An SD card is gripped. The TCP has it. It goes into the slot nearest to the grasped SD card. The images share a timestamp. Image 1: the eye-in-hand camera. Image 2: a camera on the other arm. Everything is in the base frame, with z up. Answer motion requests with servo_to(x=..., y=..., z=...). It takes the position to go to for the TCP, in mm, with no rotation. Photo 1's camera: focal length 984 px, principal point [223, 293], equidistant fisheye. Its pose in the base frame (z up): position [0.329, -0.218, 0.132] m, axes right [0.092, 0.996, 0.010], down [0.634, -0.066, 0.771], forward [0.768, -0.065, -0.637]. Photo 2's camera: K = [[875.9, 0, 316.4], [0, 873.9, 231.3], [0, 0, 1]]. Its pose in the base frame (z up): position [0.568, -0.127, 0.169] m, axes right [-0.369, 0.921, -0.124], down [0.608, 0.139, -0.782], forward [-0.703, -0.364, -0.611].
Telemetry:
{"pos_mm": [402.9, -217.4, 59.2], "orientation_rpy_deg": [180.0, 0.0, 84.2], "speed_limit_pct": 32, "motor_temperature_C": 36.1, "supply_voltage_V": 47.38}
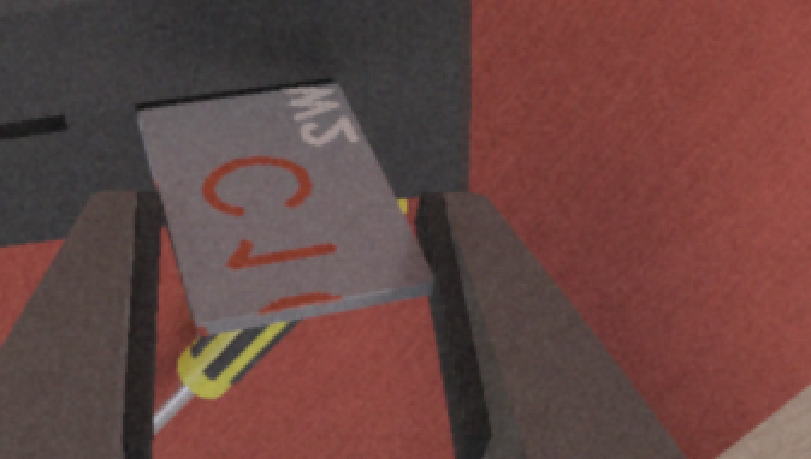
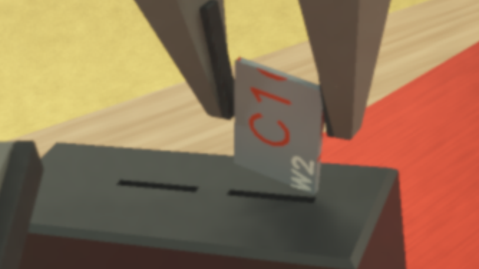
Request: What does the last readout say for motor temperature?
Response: 36.1 C
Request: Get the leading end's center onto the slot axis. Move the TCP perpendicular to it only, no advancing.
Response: servo_to(x=405.8, y=-218.2, z=59.2)
